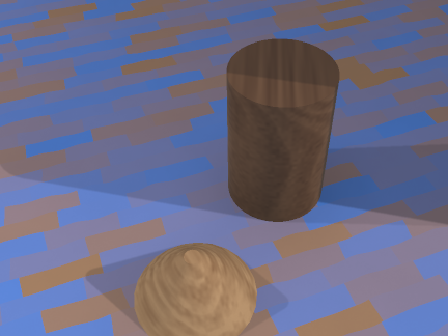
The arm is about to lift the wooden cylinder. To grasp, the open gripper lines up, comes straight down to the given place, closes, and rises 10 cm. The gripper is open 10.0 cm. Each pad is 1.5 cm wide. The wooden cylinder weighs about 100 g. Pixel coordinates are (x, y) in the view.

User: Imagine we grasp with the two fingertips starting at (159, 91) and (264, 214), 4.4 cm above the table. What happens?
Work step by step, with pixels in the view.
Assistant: Way in: clear.
Between the pads: nothing. They close 0.5 cm to the side of it.
Answer: The fingers miss it, and close on air.
